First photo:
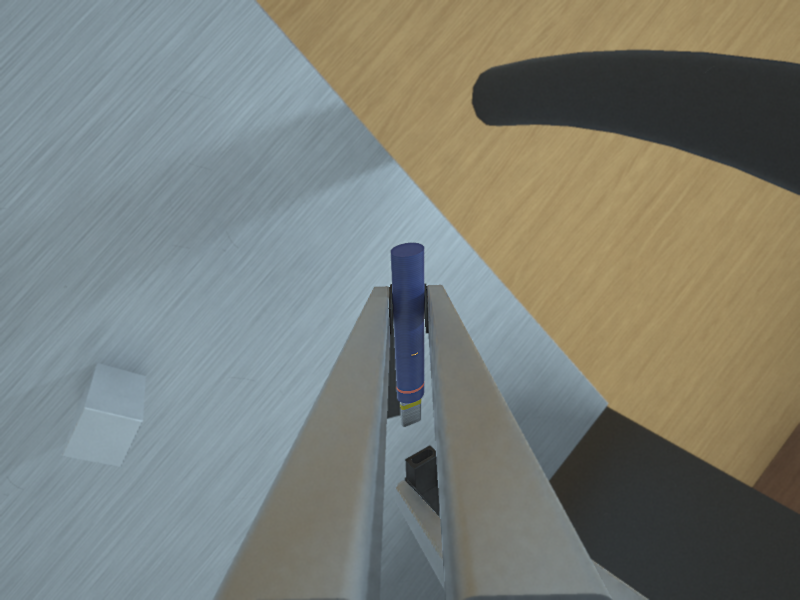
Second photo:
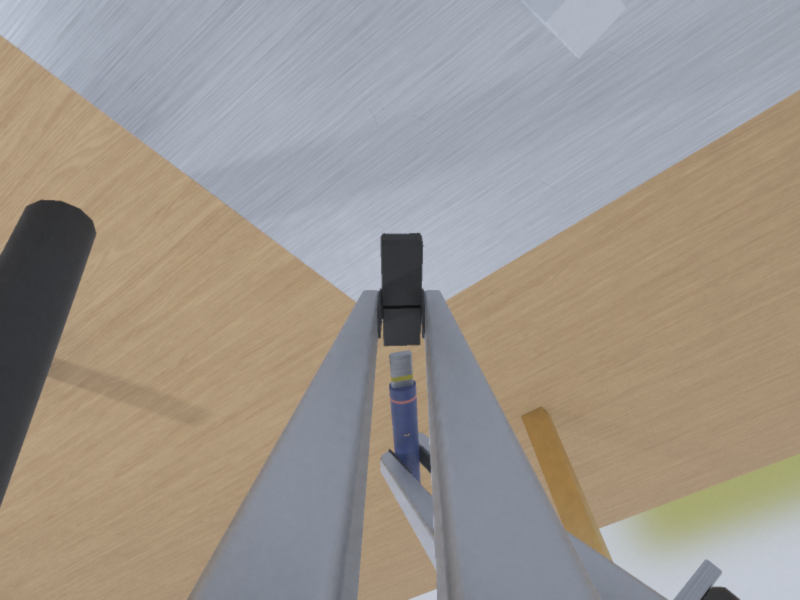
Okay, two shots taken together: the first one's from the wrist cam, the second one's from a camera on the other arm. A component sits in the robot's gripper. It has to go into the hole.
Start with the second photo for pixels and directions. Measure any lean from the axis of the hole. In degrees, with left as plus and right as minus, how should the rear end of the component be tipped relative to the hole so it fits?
+3°

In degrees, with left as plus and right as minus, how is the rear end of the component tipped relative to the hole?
-3°

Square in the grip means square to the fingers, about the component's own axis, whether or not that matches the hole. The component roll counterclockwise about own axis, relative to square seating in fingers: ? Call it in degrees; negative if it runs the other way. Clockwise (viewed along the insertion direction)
26

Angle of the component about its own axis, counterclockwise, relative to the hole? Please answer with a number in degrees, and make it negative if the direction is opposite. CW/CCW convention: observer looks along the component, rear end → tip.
-9

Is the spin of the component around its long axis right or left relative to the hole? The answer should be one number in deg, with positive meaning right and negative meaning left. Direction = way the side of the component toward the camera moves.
9

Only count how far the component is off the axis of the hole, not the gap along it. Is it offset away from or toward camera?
Away

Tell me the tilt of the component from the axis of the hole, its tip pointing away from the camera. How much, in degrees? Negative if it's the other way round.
5

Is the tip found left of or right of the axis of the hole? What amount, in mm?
0.5 mm left
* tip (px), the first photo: [411, 421]
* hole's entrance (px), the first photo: [422, 456]
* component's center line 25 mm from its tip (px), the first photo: [410, 377]
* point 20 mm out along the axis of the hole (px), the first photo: [421, 419]
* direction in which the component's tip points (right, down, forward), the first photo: [0.02, 0.81, 0.59]
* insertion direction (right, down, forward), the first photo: [0.03, 0.86, 0.51]
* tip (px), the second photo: [400, 353]
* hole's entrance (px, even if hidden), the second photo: [401, 340]
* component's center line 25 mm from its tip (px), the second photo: [403, 402]
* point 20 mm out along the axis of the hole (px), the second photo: [401, 380]
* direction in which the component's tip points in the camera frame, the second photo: [-0.05, -0.85, -0.53]
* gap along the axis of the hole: 13.1 mm
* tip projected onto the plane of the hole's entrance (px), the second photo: [400, 327]
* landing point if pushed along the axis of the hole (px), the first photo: [412, 445]
